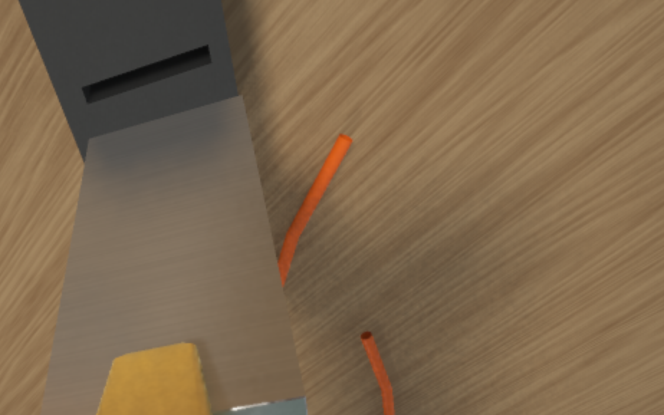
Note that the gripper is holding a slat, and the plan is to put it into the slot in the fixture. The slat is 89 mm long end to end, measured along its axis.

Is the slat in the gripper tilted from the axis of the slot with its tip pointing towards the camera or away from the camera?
Towards
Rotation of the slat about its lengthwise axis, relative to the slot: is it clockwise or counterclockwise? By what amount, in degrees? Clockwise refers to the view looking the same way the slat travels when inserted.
Clockwise, 1 degree
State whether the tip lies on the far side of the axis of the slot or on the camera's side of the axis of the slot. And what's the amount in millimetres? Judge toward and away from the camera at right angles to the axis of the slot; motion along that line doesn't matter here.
Camera's side, 1.5 mm
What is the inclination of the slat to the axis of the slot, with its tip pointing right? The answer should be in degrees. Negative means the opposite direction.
1
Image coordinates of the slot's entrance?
[145, 75]
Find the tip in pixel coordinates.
[165, 126]
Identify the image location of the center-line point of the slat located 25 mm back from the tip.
[166, 181]
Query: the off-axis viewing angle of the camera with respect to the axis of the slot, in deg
18 degrees
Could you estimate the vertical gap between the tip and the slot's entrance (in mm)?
38.2 mm
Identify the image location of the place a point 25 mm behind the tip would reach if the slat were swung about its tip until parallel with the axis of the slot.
[168, 177]
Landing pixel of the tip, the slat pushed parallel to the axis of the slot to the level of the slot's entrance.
[163, 69]
